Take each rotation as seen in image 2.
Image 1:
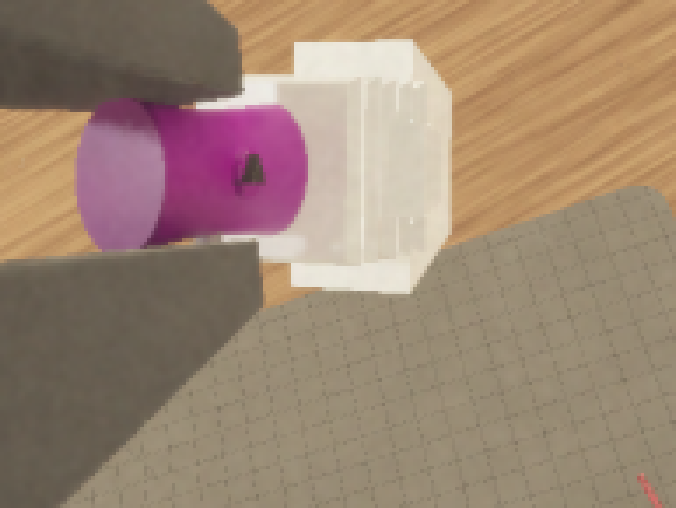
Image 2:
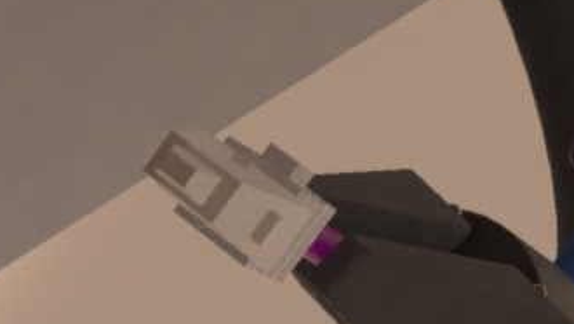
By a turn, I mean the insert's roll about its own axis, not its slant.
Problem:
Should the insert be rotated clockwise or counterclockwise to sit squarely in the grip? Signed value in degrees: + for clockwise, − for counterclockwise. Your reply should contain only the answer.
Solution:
8
